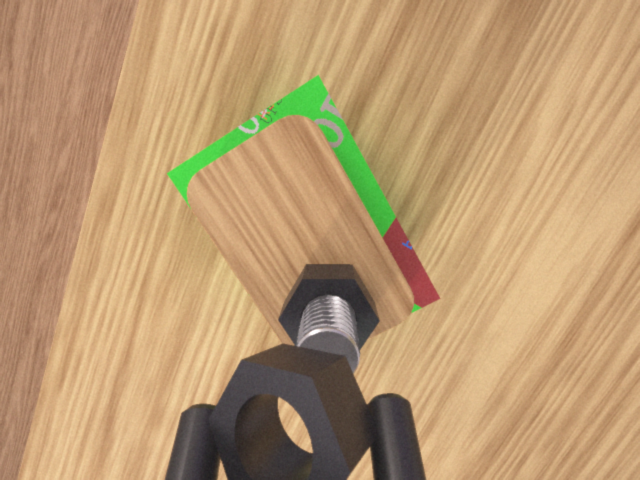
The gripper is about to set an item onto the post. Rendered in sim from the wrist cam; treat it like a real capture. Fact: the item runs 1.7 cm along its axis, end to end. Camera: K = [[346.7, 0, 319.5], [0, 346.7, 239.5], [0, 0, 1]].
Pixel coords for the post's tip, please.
[327, 358]

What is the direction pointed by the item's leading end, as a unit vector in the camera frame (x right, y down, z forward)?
[0.48, 0.04, 0.88]

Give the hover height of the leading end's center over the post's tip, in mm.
15.5

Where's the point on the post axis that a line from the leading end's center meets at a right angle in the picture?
[325, 394]

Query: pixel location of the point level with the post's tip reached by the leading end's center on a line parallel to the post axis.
[314, 374]

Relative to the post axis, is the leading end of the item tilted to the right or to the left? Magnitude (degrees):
27° right

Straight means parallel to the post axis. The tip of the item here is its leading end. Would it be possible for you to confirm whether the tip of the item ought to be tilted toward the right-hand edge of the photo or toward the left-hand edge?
It ought to be tilted toward the left-hand edge.

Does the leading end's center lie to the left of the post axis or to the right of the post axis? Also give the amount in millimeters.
3.6 mm left

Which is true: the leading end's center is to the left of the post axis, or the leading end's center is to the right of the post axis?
Left

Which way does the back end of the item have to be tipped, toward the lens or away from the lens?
Away from the lens

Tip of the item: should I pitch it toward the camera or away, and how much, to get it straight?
Toward, 15°

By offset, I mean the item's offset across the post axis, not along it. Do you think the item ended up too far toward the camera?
No

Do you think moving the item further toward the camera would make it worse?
No
